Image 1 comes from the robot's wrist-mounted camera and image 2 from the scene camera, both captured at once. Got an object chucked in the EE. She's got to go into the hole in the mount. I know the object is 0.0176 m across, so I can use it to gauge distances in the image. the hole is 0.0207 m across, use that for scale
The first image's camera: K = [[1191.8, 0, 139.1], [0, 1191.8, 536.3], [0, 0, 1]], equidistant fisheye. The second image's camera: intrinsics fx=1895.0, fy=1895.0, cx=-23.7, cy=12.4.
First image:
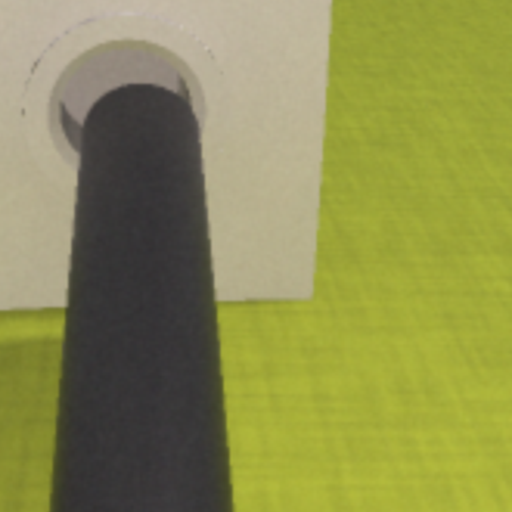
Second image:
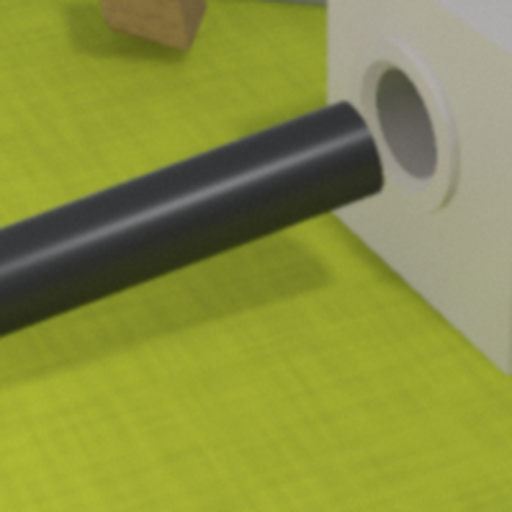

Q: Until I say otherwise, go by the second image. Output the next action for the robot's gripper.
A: Swing the object's rear end 3° up in the image and 8° toward the camera, pivoting on its tip. Move the object 1.5 mm up in the image. Then slide it straight in.
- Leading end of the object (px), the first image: (140, 136)
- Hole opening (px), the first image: (127, 115)
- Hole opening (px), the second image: (397, 126)
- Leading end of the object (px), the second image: (359, 146)
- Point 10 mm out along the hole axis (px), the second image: (349, 141)
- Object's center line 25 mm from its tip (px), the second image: (231, 195)
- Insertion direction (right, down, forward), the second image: [0.93, -0.25, 0.29]
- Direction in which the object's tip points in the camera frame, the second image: [0.93, -0.33, 0.16]
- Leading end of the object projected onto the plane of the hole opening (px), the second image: (402, 134)
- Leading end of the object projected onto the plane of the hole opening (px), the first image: (136, 119)
